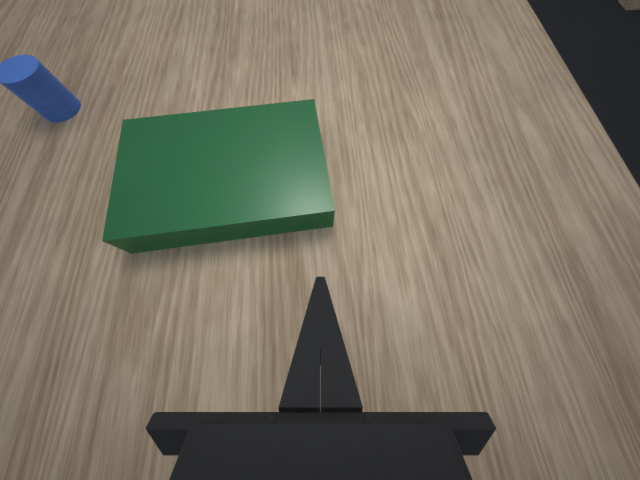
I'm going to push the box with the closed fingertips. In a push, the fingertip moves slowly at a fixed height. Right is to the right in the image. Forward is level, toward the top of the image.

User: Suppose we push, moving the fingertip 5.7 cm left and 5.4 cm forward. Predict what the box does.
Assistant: It slides along with almost no turn.

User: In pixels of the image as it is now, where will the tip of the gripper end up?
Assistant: (247, 211)
